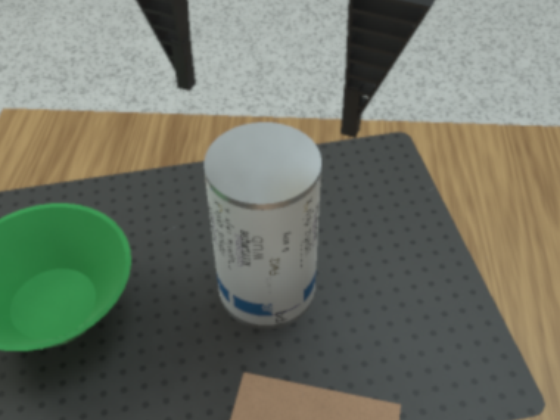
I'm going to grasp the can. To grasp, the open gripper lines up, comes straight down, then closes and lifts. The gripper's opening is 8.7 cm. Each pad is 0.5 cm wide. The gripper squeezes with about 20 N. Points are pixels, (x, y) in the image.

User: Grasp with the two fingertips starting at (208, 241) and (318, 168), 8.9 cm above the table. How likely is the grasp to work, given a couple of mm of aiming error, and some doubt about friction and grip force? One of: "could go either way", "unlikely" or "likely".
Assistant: likely
